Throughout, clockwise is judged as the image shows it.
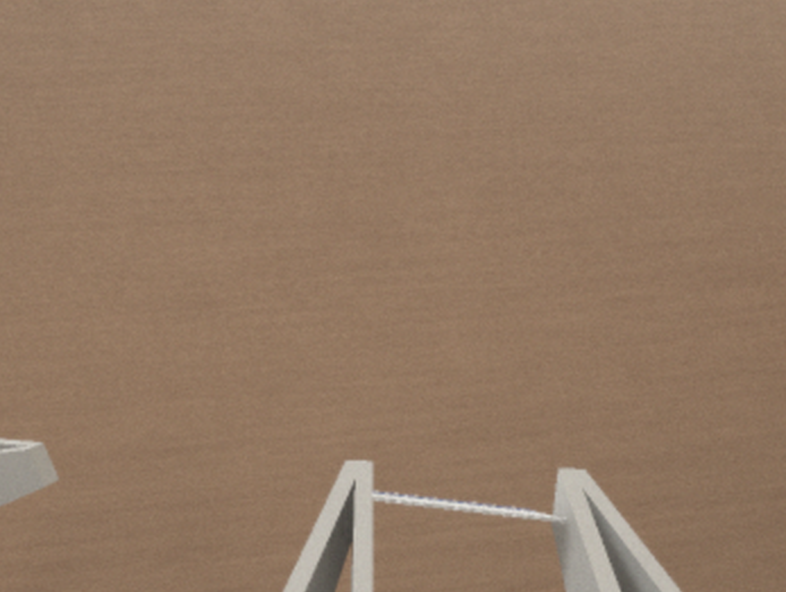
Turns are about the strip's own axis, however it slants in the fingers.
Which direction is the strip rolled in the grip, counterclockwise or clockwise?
clockwise
